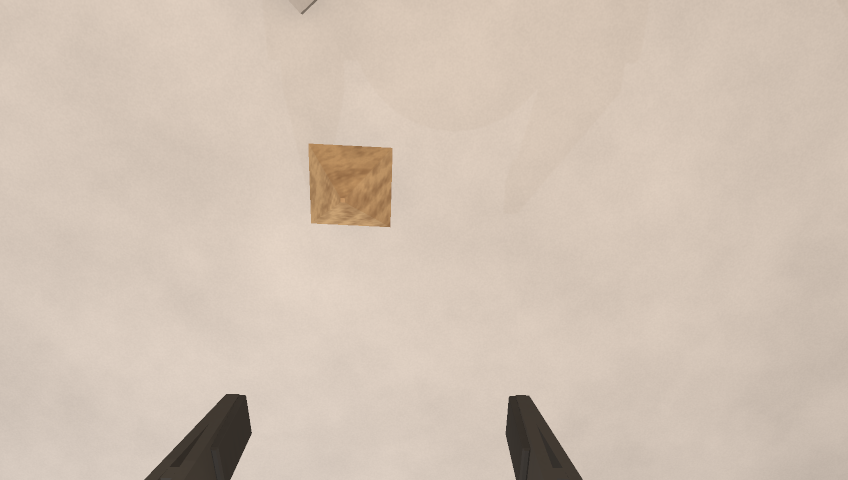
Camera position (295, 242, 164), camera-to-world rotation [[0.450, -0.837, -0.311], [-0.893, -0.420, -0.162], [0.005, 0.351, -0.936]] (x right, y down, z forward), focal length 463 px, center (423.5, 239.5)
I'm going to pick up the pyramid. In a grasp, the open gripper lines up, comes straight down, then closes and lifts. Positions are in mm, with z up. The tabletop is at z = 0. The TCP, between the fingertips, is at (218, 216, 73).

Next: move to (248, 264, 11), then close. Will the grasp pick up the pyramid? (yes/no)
no

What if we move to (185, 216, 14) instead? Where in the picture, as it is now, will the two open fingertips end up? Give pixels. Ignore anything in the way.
(274, 368) and (436, 368)

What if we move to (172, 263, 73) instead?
(16, 478) and (259, 478)

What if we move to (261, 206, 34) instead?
(374, 230) and (585, 232)
